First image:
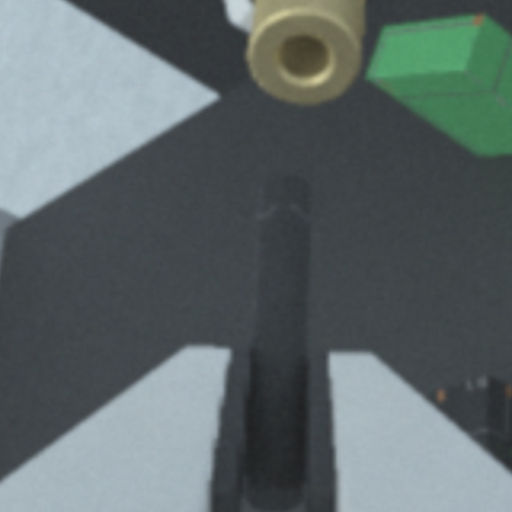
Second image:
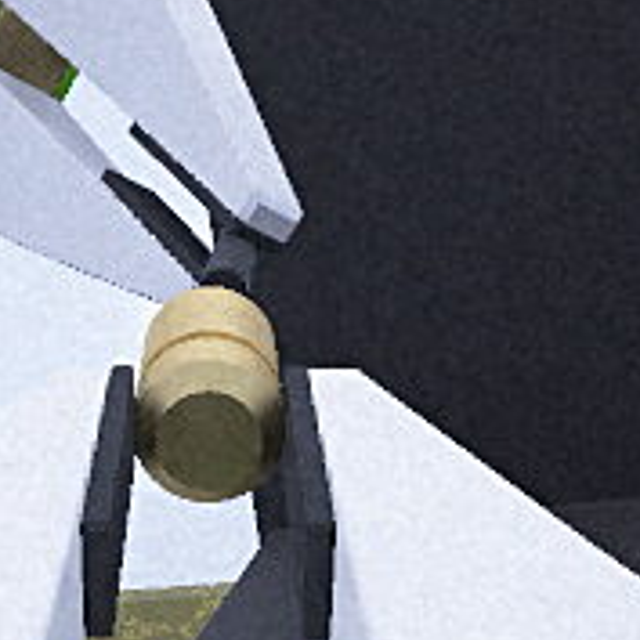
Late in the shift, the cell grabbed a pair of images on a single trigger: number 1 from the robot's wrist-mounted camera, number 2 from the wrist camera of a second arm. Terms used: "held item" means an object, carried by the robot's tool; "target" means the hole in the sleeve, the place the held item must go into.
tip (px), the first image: [286, 190]
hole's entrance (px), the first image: [304, 60]
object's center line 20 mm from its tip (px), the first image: [279, 348]
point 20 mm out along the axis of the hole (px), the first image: [292, 183]
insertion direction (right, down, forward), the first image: [0.08, -0.84, 0.53]
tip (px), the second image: [221, 293]
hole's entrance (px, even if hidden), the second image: [209, 349]
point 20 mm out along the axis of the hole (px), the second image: [209, 292]
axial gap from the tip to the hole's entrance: 19.8 mm
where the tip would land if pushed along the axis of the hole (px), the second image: [223, 350]
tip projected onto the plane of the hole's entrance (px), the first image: [297, 68]
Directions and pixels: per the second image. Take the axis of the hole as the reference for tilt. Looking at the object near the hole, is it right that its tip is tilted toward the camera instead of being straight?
Yes
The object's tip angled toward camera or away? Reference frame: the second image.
toward
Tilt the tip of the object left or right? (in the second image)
Right
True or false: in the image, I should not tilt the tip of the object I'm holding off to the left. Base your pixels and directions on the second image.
True
